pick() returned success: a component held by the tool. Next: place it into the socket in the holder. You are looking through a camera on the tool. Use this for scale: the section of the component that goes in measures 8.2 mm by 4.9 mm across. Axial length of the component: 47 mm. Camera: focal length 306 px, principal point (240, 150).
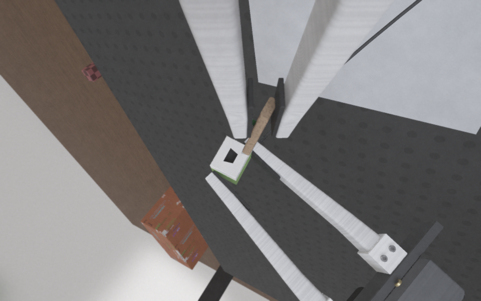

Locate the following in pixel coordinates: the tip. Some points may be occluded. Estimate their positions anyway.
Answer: (247, 150)
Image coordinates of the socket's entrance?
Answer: (231, 156)
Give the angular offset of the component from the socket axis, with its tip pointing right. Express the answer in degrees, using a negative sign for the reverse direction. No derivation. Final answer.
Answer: -10
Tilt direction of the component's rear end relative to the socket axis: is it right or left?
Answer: right
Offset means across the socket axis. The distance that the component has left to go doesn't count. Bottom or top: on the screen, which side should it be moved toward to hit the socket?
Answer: top
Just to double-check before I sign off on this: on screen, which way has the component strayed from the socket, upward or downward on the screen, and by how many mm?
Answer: Downward, 3.8 mm
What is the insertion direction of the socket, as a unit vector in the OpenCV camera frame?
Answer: [0.00, 0.28, 0.96]
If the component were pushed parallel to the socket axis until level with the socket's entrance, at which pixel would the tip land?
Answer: (247, 162)
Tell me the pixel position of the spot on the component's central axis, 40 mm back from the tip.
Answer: (265, 115)
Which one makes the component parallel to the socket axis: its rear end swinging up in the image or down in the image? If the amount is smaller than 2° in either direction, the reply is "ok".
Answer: down
